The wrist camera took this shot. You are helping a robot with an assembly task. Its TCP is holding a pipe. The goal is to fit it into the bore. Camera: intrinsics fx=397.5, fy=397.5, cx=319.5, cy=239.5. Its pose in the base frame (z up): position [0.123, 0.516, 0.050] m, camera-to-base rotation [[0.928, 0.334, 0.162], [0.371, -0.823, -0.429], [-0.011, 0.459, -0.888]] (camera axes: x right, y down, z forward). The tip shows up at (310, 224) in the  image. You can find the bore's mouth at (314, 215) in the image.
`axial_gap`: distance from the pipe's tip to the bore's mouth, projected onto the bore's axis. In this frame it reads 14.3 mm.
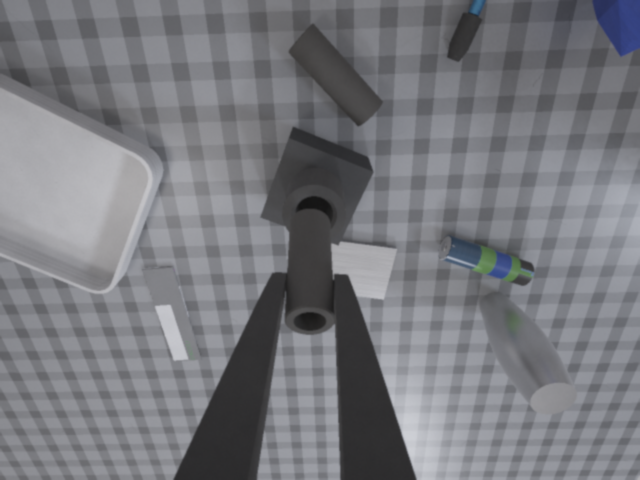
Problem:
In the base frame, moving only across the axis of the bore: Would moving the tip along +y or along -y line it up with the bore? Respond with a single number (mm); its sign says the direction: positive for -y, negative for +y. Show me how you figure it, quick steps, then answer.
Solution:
Move right ≈ 1.8 mm, along [0.95, 0.30, 0.00]
Move farther from the camera ≈ 1.3 mm, along [0.30, -0.95, 0.00]
y: 1.8 × 0.3 + 1.3 × -0.95 = -0.7 mm
Answer: 0.7

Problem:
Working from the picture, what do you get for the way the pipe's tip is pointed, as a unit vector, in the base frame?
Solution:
[-0.13, 0.26, -0.96]

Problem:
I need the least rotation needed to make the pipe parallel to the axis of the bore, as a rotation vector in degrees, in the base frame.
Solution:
[-15, -8, 0]

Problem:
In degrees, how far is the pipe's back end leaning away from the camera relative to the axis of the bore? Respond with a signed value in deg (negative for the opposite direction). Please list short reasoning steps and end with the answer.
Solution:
Tip at (310, 224)
50 mm back along its center line: (309, 306)
If it were straight, that would be at (305, 279)
The difference has a component of 30.1 px farther from the camera
At about 2.09 px/mm, that's 30.1 / 2.09 = 14.4 mm
Its back end leans asin(14.4 / 50) = 17° that way, so its tip points closer to the camera
Answer: 17
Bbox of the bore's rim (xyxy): [294, 197, 333, 232]
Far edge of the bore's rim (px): (312, 232)
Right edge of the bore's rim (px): (333, 216)
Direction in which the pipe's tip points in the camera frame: [-0.02, -0.70, 0.72]
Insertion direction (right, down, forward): [0.01, -0.46, 0.89]
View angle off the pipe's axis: 42°
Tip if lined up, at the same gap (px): (313, 226)
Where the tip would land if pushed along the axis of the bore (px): (310, 212)
